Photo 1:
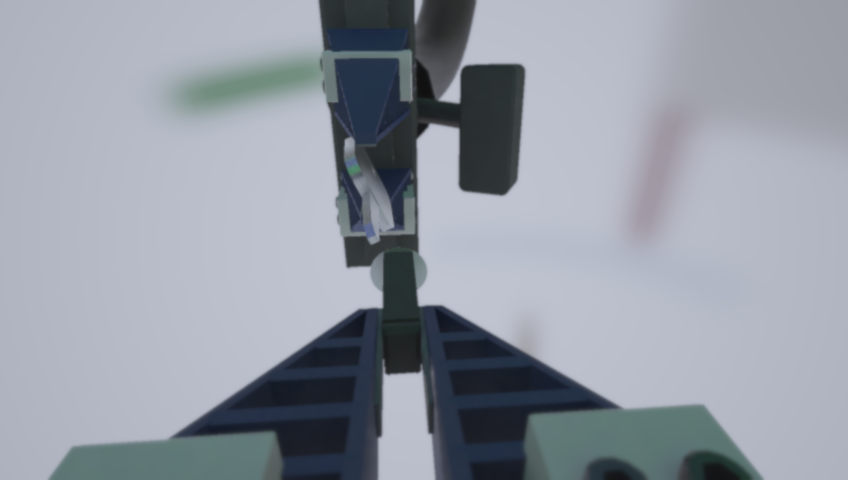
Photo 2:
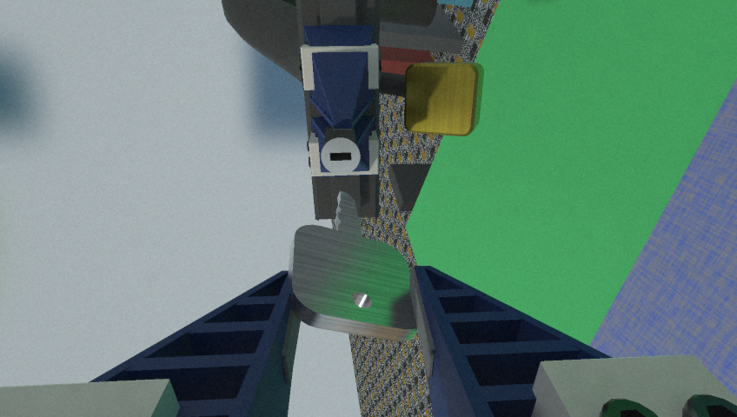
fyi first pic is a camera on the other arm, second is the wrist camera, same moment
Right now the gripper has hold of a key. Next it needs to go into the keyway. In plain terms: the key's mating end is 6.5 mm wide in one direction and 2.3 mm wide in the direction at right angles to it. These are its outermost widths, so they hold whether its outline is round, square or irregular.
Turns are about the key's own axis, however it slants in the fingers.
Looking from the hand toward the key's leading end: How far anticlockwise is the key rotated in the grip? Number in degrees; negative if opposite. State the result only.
-22.9

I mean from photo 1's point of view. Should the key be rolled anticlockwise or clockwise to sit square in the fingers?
clockwise

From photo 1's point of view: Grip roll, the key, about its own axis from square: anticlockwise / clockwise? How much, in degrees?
22.9° anticlockwise

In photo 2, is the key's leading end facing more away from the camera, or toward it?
away

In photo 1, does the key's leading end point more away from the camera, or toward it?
toward

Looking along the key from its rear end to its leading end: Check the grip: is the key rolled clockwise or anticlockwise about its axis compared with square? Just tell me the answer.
clockwise
